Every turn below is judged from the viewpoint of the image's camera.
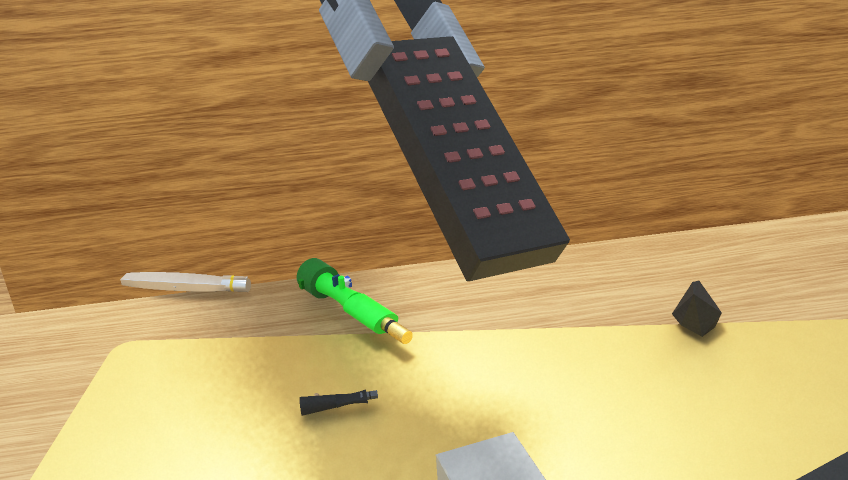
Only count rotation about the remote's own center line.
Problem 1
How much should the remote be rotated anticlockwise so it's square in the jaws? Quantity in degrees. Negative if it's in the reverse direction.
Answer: -19

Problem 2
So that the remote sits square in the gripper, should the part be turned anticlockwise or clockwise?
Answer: clockwise

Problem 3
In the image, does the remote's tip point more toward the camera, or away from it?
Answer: toward
